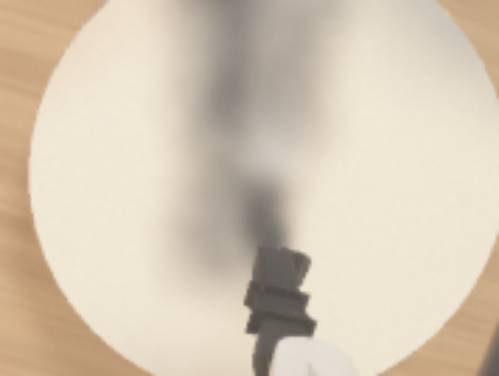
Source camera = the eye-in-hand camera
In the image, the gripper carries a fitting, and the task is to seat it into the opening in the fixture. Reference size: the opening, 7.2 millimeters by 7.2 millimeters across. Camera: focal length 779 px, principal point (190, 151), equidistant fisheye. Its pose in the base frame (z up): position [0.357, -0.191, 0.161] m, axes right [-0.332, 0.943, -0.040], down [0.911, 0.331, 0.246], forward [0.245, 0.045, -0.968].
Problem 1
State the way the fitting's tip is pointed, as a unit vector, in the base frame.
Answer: [0.00, 0.00, -1.00]

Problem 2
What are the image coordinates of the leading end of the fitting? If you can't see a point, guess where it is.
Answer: (271, 264)

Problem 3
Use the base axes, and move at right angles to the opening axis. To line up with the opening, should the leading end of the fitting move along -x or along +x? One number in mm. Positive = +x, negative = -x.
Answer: -0.3

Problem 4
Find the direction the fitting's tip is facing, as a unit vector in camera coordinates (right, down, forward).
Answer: [0.04, -0.25, 0.97]

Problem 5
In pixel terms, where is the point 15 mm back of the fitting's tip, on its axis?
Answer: (276, 296)

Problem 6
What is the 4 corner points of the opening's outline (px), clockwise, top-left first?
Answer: (277, 246), (312, 257), (298, 289), (264, 278)

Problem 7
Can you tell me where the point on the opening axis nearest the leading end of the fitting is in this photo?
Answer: (288, 268)

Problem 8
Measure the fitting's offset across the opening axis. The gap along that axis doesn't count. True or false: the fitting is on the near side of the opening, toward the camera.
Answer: True

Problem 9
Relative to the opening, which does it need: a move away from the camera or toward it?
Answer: away

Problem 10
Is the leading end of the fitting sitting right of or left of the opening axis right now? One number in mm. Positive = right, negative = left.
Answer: -3.0

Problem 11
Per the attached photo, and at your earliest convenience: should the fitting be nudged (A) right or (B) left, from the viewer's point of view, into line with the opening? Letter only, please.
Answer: A

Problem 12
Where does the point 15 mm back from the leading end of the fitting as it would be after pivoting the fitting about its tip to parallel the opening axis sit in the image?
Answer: (276, 296)

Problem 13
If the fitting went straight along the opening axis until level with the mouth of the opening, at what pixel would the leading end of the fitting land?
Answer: (271, 263)

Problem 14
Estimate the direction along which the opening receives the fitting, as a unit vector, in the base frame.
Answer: [0.00, 0.00, -1.00]

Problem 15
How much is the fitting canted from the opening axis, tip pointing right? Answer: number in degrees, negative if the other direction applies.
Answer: 0.0
